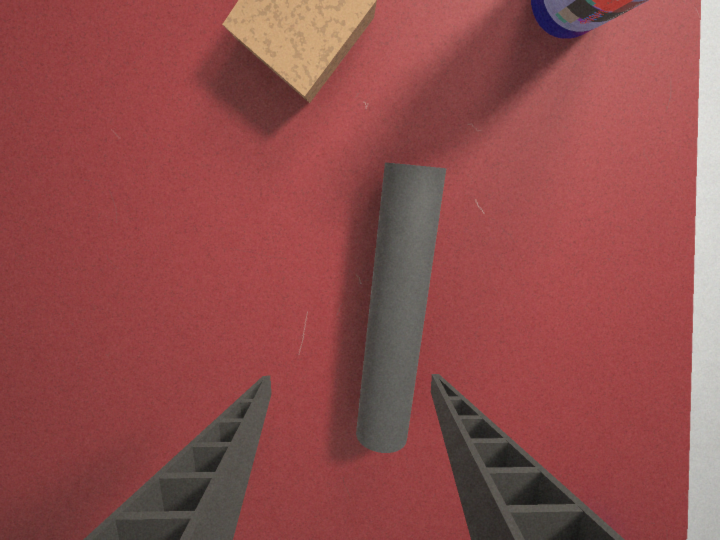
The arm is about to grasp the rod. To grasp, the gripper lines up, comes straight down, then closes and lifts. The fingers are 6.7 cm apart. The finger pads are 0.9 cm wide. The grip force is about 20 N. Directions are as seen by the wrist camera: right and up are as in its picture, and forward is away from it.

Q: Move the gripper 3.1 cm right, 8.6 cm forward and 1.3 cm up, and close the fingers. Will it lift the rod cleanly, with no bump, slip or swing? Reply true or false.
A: false

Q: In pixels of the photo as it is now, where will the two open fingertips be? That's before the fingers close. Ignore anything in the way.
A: [349, 326] and [456, 325]

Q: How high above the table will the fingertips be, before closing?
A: 2.9 cm

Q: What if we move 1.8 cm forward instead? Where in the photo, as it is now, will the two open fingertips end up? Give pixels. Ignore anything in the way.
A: [279, 374] and [424, 372]

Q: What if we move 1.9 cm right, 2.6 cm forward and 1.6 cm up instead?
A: [322, 335] and [460, 334]
